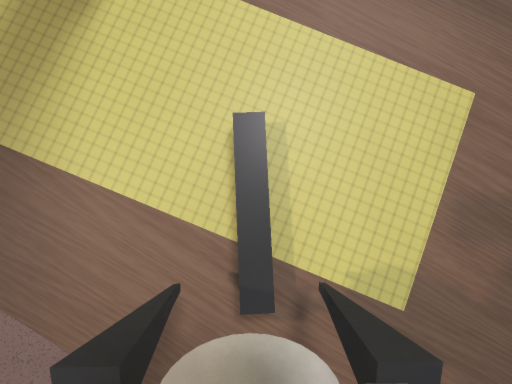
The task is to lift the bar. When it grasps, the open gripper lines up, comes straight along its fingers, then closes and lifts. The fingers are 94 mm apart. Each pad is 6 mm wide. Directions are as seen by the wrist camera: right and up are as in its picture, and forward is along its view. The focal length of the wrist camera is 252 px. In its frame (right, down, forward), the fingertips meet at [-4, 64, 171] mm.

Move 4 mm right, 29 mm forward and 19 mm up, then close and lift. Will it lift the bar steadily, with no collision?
Yes

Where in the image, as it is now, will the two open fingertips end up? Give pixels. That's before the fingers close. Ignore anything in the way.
[197, 248] and [314, 248]

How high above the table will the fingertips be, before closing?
12 mm
